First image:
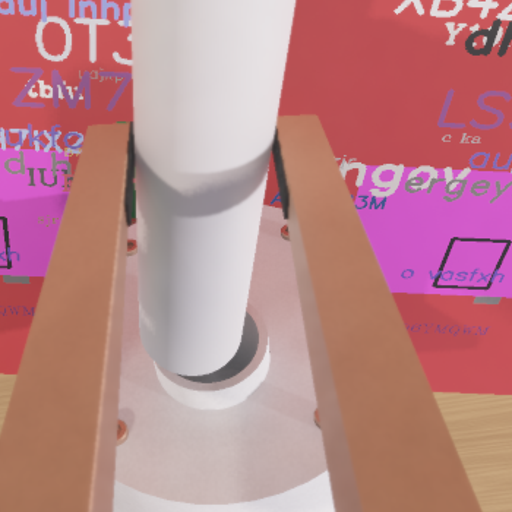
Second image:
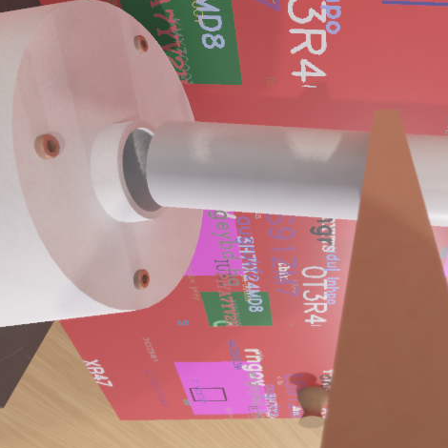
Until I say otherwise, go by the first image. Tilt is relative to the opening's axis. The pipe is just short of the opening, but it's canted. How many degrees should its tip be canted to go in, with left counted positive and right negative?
-8°
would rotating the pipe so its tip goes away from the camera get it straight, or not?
no
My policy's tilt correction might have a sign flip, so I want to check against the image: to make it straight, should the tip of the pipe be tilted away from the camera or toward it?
The tip should be tilted toward the camera.
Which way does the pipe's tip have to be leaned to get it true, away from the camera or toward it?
Toward
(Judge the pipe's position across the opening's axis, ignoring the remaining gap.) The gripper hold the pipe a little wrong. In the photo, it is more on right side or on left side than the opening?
Left side
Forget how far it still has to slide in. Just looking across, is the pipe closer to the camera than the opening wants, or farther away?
closer
